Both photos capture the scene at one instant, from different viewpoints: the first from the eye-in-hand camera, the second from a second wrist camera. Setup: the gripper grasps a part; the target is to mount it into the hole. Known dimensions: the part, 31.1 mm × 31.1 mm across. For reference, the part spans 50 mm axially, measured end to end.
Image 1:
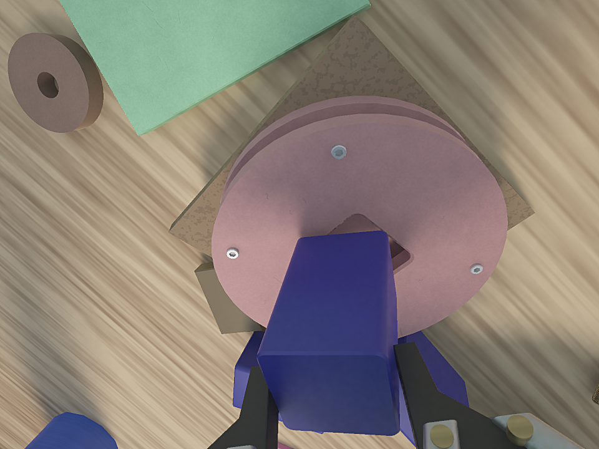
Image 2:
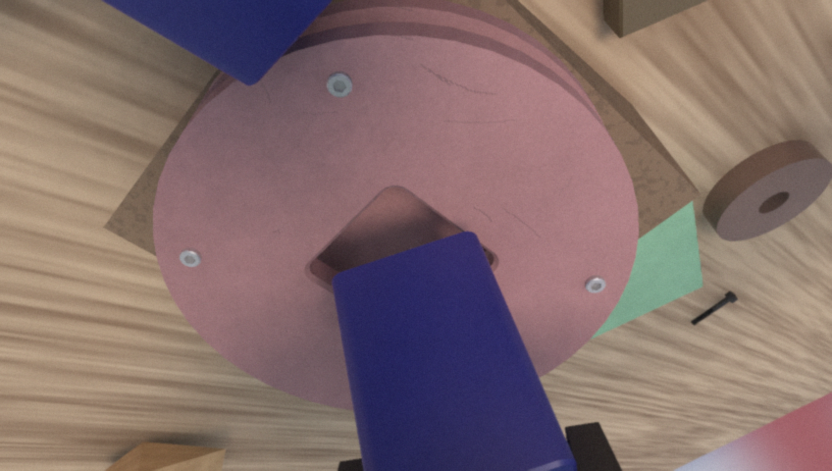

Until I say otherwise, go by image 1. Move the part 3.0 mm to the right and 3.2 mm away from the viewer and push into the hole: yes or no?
No. Swing the part's back end 11 deg to the right and 8 deg away from the viewer, pivoting on its leading end. Roll it 34 deg anticlockwise, as seen from its back end. Then make that move, and guide it straight in.
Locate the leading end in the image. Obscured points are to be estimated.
(347, 269)
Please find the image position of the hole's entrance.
(354, 261)
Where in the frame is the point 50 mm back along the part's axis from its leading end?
(329, 396)
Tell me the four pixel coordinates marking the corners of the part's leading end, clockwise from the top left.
(297, 238), (385, 230), (395, 299), (315, 303)
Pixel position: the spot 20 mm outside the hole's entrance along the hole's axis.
(362, 302)
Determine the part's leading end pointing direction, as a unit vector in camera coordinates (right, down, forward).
[0.19, -0.52, 0.83]
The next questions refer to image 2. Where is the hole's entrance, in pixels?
(401, 267)
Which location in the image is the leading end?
(418, 296)
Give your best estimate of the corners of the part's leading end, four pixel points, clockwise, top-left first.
(331, 275), (472, 228), (492, 314), (371, 354)
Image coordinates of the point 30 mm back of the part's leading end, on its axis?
(454, 417)
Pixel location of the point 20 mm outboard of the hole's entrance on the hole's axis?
(401, 332)
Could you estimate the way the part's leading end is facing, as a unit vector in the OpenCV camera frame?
[-0.22, -0.67, 0.71]
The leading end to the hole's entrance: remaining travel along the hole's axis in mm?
7.0 mm
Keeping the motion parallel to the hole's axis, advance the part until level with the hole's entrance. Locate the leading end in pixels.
(417, 275)
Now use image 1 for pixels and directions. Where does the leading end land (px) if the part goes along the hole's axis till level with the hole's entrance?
(345, 256)
